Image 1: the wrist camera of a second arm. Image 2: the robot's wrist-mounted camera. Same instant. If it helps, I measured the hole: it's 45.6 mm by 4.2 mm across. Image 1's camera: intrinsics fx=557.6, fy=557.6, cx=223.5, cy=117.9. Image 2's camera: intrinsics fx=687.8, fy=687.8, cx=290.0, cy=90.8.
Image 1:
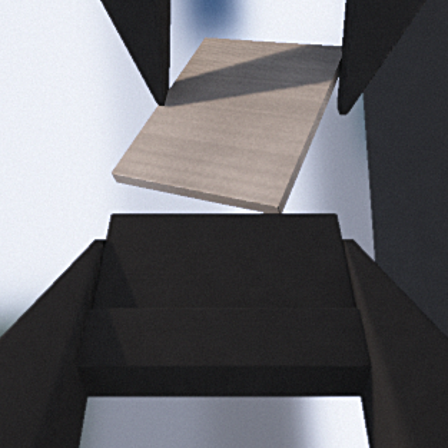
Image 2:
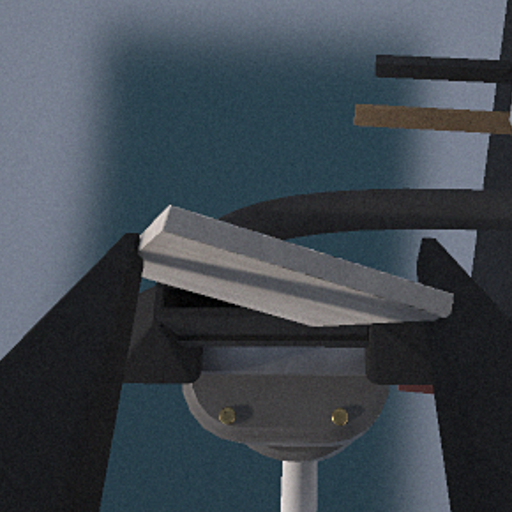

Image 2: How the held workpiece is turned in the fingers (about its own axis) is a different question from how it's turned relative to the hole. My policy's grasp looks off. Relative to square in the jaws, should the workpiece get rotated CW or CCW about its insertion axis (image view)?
CCW

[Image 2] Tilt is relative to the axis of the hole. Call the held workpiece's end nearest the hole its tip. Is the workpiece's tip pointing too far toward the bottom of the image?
No

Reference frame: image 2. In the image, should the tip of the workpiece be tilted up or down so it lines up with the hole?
down

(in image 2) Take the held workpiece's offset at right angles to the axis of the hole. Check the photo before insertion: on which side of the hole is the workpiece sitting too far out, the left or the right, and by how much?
The left, 8 mm

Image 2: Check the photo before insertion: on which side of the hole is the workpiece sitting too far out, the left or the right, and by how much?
The left, 8 mm

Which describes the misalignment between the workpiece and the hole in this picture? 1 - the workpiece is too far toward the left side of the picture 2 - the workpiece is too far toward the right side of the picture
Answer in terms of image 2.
1

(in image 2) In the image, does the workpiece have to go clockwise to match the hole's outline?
No.

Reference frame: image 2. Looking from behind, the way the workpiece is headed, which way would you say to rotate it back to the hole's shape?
Counterclockwise.

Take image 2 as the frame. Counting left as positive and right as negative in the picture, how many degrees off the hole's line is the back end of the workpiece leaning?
-23°

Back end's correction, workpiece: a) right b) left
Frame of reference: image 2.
b
